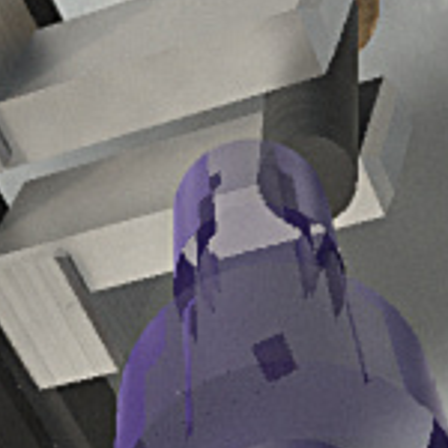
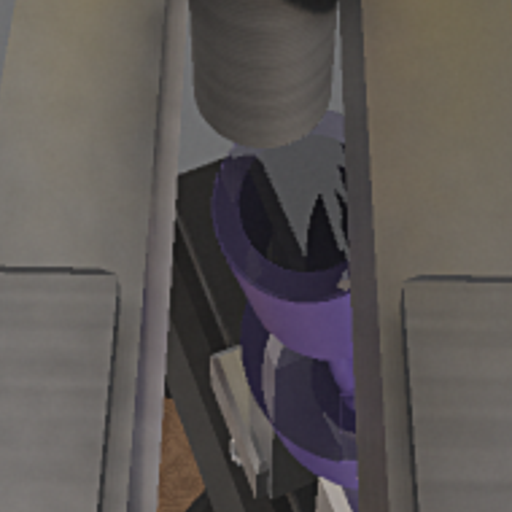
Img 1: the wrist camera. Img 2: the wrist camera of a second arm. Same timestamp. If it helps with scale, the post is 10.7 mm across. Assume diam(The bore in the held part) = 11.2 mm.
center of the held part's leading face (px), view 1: x=250, y=214
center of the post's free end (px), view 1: x=307, y=181
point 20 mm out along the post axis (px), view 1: x=302, y=278
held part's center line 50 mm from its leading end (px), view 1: x=278, y=423
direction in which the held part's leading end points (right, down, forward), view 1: [-0.04, -0.48, 0.88]
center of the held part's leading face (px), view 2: x=307, y=201
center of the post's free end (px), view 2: x=262, y=85
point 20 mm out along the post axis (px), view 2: x=261, y=201
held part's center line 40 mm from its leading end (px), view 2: x=348, y=319
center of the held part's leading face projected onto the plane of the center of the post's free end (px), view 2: x=311, y=138
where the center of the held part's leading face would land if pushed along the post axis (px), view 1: x=255, y=166

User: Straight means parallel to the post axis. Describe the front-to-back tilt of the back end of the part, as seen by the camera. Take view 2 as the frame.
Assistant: Leaning away from the camera

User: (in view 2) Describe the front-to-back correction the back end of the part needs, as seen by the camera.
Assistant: Leaning toward the camera

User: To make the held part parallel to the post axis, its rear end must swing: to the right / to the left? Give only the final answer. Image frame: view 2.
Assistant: left

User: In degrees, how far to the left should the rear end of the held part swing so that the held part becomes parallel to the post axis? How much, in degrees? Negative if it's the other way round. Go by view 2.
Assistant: 7.3

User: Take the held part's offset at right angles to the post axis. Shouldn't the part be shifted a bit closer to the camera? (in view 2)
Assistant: No
